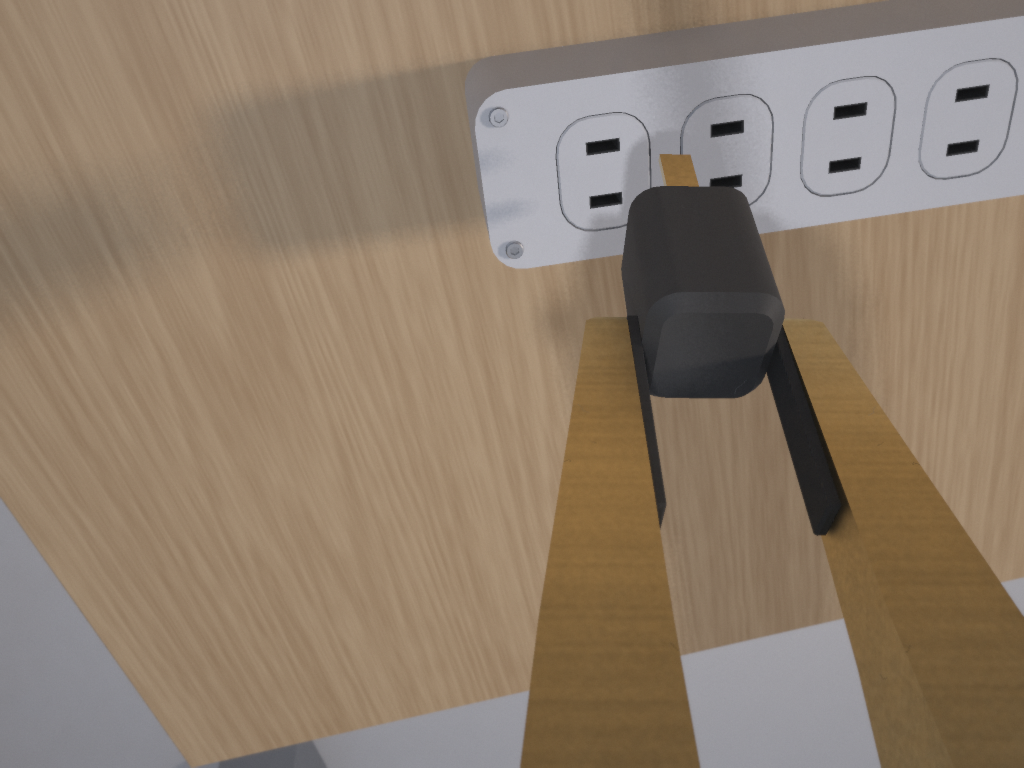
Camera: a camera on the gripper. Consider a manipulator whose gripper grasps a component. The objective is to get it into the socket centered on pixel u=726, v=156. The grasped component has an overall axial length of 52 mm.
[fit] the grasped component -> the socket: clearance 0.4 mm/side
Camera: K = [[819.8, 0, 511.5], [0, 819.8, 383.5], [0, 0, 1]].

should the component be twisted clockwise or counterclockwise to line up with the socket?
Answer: counterclockwise

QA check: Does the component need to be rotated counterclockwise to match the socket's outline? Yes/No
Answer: Yes

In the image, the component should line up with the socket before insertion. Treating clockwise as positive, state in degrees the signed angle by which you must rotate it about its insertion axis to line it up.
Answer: -6.3°

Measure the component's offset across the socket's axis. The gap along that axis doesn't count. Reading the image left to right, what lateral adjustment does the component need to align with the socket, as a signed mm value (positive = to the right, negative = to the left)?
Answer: +19.1 mm

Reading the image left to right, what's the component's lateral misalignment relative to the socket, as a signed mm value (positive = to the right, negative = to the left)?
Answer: -19.1 mm

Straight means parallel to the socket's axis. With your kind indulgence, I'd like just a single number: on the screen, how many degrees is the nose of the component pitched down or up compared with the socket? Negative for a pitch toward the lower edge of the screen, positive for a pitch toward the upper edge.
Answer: +15.5°

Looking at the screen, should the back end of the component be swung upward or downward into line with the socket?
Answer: upward

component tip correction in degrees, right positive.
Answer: -6.0

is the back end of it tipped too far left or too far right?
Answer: left
